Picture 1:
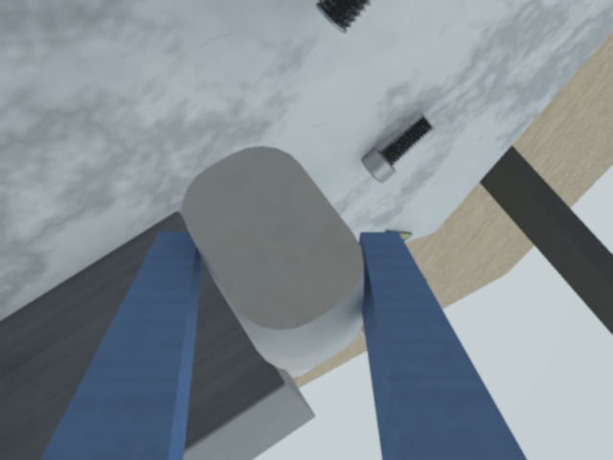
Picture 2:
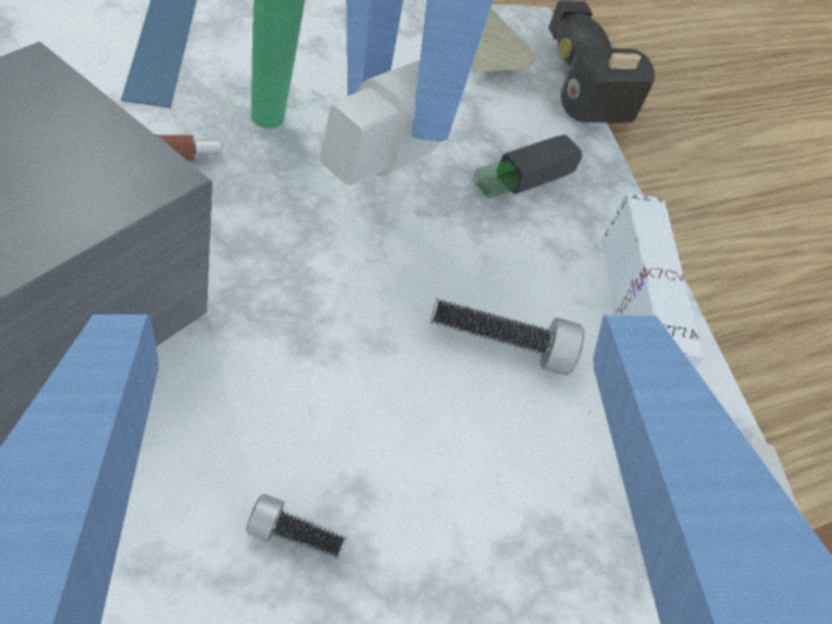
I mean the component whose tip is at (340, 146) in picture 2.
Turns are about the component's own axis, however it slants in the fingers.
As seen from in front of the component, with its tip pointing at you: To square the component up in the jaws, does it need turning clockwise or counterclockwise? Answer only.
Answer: Counterclockwise

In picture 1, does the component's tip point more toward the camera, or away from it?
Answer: Away

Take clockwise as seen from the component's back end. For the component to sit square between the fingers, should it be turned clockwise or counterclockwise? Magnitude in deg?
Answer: Clockwise, 31°

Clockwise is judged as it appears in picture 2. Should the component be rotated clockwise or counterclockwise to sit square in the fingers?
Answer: Counterclockwise
